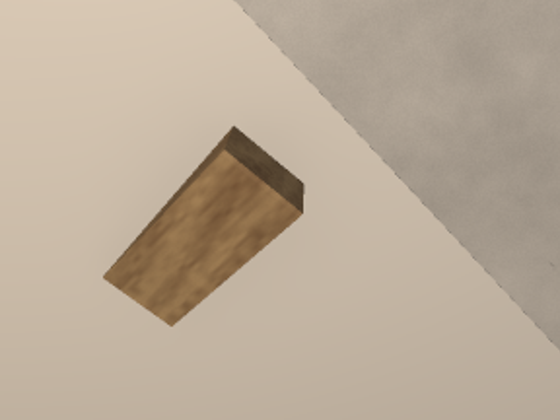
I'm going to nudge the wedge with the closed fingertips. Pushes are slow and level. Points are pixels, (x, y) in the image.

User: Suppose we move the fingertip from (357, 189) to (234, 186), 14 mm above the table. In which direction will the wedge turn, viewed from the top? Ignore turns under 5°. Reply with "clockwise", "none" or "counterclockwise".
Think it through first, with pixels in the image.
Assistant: In the image, it goes mostly left.
The center of mass is at (216, 220).
The push's line passes above the center of mass.
Pushing left, above the center of mass, turns it counterclockwise.
Answer: counterclockwise
